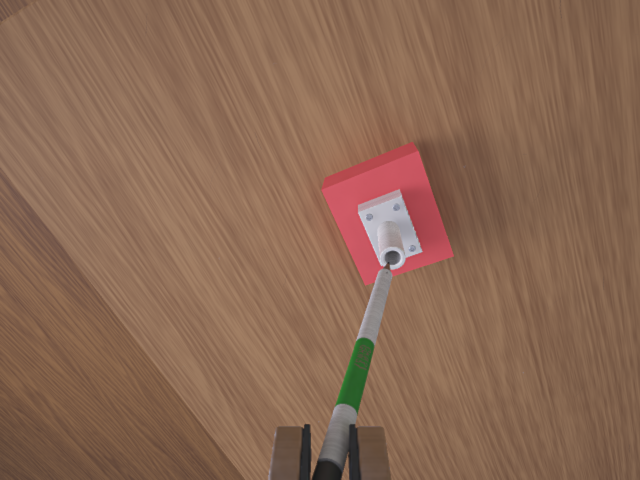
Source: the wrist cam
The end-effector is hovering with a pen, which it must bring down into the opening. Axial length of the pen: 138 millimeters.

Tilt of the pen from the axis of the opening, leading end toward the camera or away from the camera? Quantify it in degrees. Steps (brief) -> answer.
Leading end at (388, 262)
50 mm back along its center line: (373, 313)
If it were straight, that would be at (396, 317)
The difference has a component of 4.6 px toward the camera
At about 1.87 px/mm, that's 4.6 / 1.87 = 2.5 mm
Its rear end leans asin(2.5 / 50) = 3° that way, so its leading end points away from the camera
So: Away, 3°

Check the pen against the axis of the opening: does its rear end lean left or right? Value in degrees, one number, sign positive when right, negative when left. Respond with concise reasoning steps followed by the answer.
Leading end at (388, 262)
50 mm back along its center line: (373, 313)
If it were straight, that would be at (396, 317)
The difference has a component of 21.5 px left
At about 2.29 px/mm, that's 21.5 / 2.29 = 9.4 mm
Its rear end leans asin(9.4 / 50) = 11° that way, so its leading end points right
So: -11
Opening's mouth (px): (392, 258)
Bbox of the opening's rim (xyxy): [384, 251, 401, 265]
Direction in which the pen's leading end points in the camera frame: [0.26, -0.41, 0.87]
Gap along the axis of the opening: 4.4 mm
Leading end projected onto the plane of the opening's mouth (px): (388, 258)
